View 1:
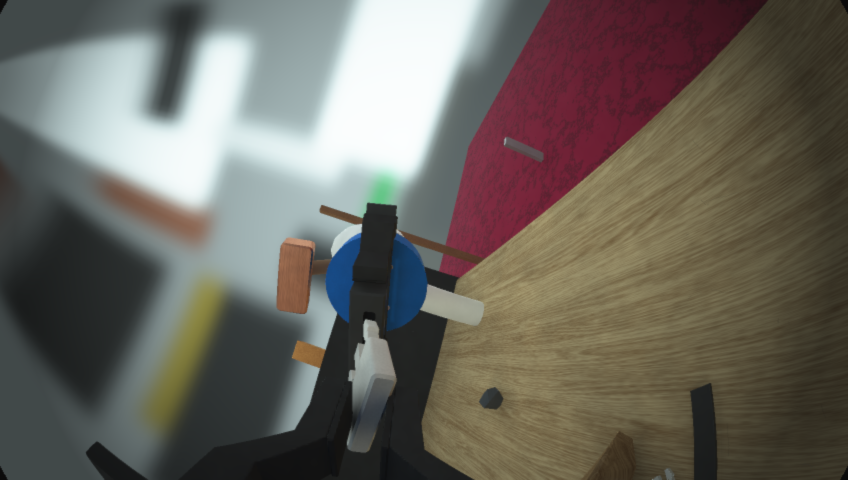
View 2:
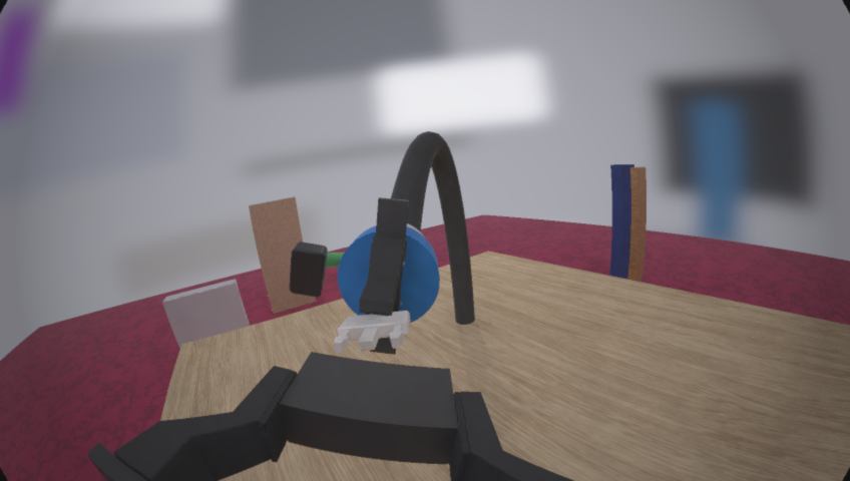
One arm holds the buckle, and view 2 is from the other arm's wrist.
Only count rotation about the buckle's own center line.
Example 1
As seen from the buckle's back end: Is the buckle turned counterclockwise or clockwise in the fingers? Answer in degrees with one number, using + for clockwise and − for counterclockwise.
13
